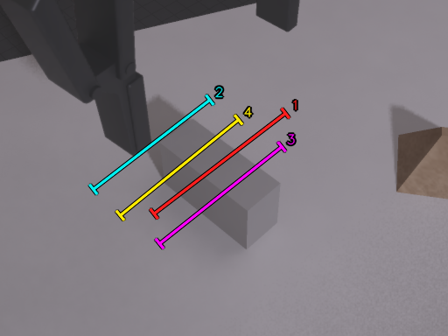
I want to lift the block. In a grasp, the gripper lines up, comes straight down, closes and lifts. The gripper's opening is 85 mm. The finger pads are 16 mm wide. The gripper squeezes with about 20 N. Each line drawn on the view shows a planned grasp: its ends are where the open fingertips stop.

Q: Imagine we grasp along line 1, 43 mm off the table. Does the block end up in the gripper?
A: No
